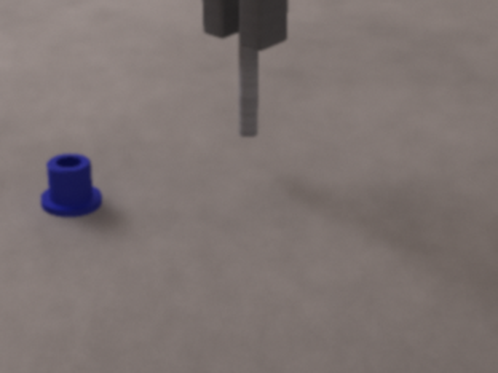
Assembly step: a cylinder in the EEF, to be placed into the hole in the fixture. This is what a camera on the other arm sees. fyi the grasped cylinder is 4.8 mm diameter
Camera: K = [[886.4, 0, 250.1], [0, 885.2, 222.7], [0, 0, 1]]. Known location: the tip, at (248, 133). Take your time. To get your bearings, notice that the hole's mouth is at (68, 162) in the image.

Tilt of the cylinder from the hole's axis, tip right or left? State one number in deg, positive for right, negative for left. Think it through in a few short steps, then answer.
Tip at (248, 133)
20 mm back along its center line: (248, 54)
If it were straight, that would be at (251, 55)
The difference has a component of 2.3 px left
At about 4.26 px/mm, that's 2.3 / 4.26 = 0.5 mm
Its tail end leans asin(0.5 / 20) = 1° that way, so its tip points right
So: 1

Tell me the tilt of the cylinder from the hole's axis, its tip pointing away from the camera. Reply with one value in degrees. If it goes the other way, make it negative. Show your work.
Tip at (248, 133)
20 mm back along its center line: (248, 54)
If it were straight, that would be at (251, 55)
The difference has a component of 1.1 px away from the camera
At about 1.46 px/mm, that's 1.1 / 1.46 = 0.8 mm
Its tail end leans asin(0.8 / 20) = 2° that way, so its tip points toward the camera
So: -2

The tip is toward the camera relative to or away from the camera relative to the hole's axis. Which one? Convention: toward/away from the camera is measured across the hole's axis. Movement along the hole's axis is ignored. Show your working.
Tip at (248, 133), hole at (68, 162)
Gap along the axis ≈ 0.3 mm
Pushed straight in, it lands at (248, 134)
Its miss has a component of 26.6 px away from the camera
Scale that way ≈ 1.79 px/mm
Offset = 26.6 / 1.79 = 14.9 mm
So: Away

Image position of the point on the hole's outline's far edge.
(69, 156)

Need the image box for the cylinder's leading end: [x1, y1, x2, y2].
[238, 130, 257, 137]

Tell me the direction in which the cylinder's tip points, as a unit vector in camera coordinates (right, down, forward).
[-0.01, 0.89, 0.46]
